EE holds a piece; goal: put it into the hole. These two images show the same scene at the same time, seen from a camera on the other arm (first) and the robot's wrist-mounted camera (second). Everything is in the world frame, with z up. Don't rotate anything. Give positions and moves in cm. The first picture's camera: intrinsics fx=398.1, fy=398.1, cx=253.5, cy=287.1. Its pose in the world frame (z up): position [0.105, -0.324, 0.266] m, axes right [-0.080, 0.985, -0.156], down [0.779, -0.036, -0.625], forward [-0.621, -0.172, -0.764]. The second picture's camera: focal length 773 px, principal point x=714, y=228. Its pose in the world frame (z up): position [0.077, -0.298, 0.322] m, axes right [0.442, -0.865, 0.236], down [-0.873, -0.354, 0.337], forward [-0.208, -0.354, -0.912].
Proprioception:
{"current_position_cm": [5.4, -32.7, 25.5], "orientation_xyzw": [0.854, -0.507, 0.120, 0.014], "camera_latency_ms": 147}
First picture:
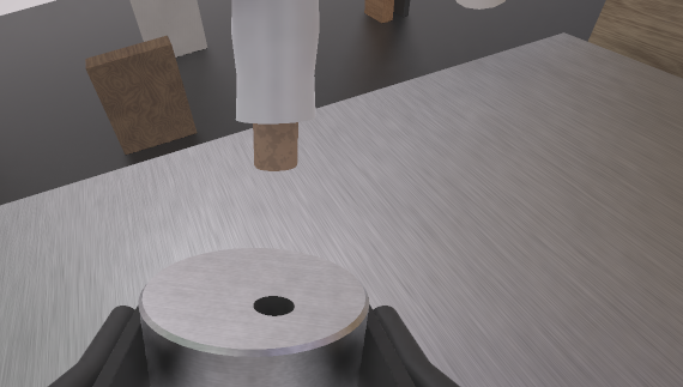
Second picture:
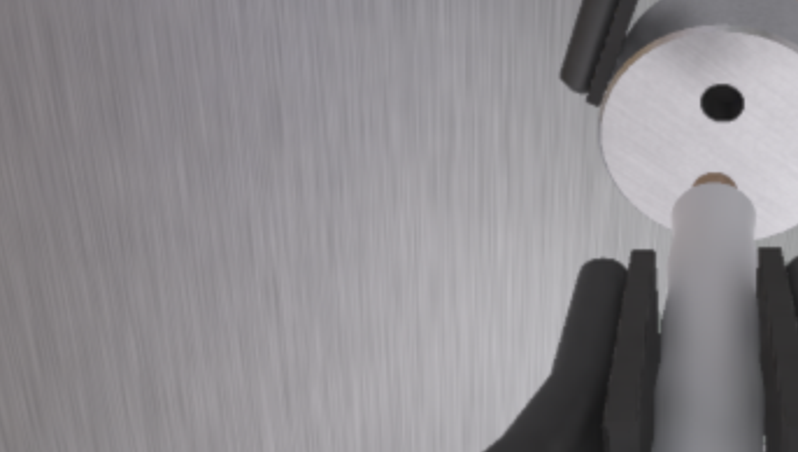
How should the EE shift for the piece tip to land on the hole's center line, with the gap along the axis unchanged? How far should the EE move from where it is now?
[0.0, 0.0, 0.0]

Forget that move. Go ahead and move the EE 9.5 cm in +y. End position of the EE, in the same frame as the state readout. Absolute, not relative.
[5.4, -23.2, 25.5]
